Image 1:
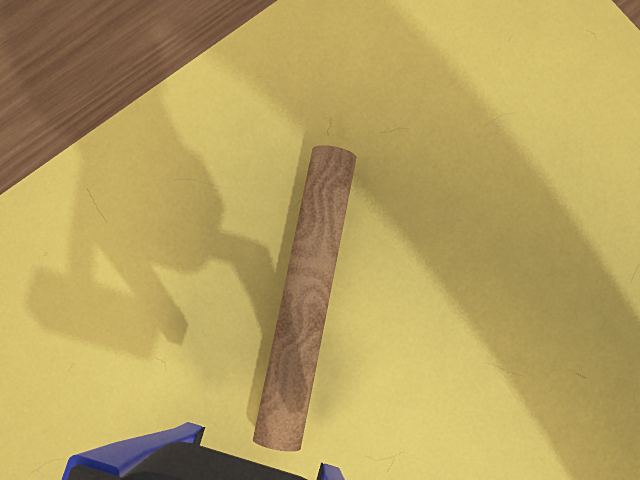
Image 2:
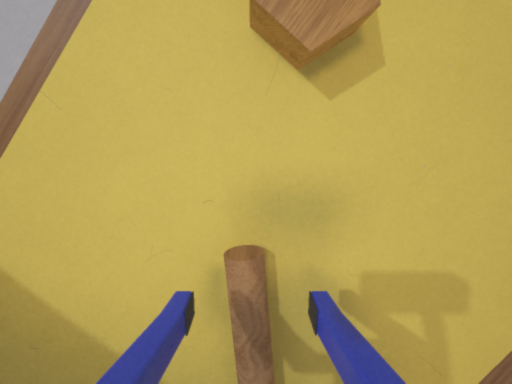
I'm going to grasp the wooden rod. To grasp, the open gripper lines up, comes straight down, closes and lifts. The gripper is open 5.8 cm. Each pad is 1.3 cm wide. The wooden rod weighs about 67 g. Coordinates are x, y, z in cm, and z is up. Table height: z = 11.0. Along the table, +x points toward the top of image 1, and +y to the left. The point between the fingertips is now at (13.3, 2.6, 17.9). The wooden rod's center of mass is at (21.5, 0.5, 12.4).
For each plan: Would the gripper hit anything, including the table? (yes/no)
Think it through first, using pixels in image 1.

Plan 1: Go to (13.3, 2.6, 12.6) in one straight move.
Path of the gripper's tip: (259, 457) to (269, 434)
Height above the table: 6.9 cm to 1.6 cm
Nothing is in the way.
Answer: no
